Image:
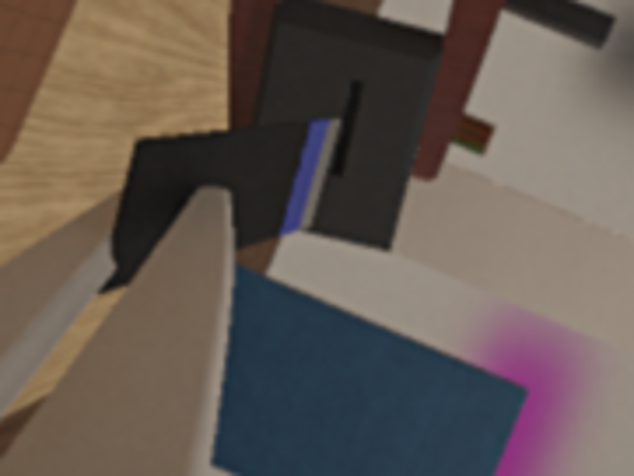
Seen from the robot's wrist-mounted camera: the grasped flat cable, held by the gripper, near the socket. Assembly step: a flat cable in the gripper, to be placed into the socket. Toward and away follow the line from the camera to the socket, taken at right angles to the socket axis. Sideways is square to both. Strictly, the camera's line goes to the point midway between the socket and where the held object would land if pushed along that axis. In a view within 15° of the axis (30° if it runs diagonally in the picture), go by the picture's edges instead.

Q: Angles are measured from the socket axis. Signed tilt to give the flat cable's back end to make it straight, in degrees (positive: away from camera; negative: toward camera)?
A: +8.3°
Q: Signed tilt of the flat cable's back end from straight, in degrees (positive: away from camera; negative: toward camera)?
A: -8.3°
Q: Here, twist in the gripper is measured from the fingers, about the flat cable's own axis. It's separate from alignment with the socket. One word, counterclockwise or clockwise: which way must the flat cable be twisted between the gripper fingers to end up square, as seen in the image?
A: counterclockwise
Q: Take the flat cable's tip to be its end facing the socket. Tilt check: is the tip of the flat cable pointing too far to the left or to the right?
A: right
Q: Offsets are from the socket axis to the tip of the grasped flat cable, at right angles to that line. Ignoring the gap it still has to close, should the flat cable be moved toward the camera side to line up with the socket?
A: No
